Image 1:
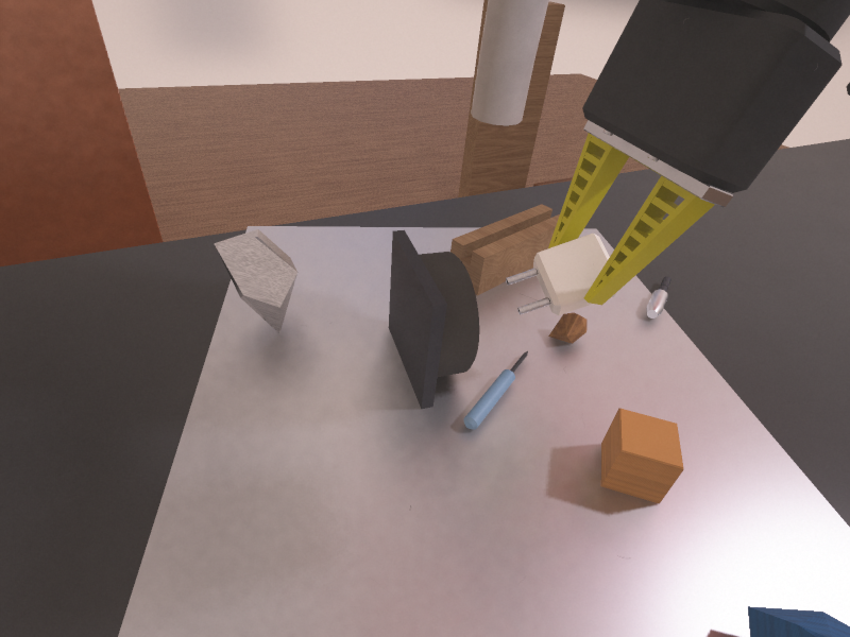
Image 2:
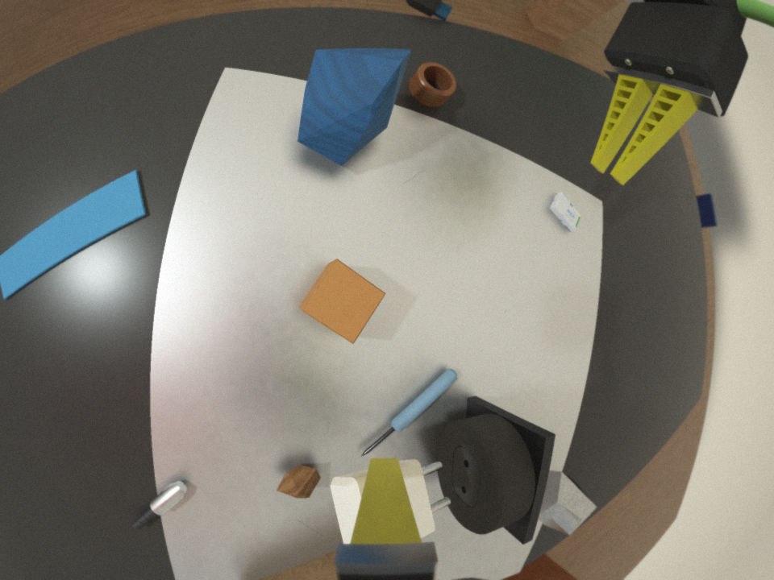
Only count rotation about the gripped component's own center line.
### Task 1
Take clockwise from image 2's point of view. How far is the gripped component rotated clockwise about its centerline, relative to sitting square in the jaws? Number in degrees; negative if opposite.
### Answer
-26
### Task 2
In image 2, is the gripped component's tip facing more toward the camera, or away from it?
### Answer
away
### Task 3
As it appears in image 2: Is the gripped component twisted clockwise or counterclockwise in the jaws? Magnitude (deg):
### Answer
counterclockwise, 26 deg
